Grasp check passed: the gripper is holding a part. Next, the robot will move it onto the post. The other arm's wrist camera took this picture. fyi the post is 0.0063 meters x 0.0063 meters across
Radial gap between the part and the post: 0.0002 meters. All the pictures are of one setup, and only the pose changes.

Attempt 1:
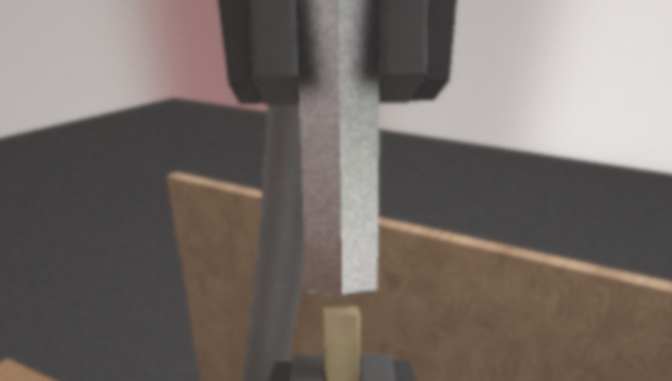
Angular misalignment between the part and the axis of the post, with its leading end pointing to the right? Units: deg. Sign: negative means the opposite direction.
0

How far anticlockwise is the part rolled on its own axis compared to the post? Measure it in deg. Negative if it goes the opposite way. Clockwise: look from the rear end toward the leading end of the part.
0

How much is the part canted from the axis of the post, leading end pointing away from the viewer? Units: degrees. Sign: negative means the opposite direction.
0

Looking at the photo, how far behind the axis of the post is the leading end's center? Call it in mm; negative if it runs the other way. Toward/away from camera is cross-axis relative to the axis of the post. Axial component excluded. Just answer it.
0.0

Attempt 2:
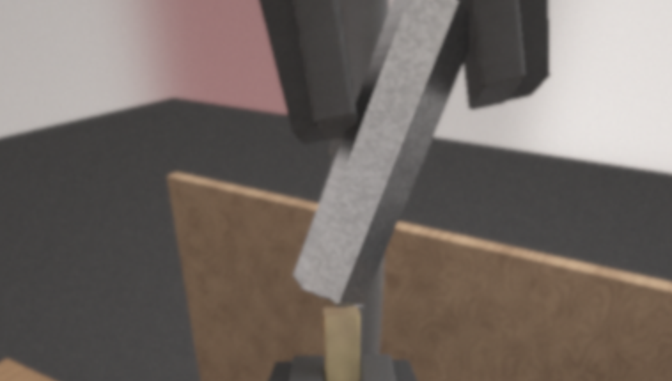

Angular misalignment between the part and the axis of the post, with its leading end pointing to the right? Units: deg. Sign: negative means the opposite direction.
-22

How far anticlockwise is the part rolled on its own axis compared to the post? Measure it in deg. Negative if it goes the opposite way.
+15

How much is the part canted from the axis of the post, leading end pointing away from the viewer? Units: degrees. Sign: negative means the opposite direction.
0

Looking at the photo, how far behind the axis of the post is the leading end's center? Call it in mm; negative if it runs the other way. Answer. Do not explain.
+2.5

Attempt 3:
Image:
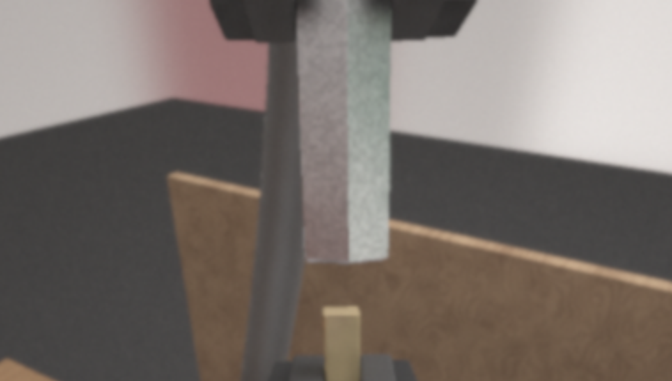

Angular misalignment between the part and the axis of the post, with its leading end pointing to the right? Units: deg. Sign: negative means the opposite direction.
0

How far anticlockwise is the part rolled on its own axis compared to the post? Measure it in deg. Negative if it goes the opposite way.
+2

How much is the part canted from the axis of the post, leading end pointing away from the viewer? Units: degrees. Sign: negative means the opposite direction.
0

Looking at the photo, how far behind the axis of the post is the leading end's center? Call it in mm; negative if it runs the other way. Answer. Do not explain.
-11.7

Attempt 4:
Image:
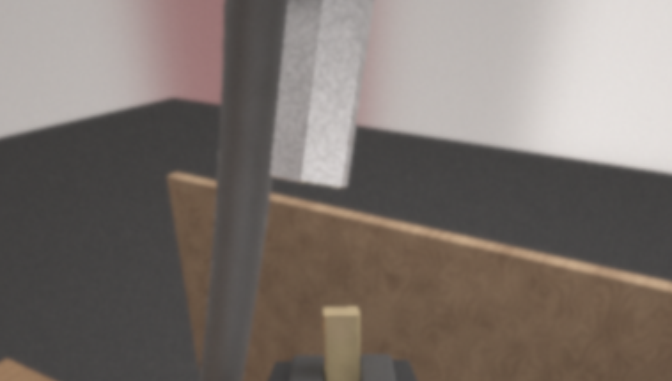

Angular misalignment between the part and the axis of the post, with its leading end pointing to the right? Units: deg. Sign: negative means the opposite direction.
-10

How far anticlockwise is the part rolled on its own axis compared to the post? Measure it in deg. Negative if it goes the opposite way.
-10

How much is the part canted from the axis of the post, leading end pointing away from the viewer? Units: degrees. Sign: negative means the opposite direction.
0

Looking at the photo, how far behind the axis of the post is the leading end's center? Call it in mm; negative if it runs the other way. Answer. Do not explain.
+3.3
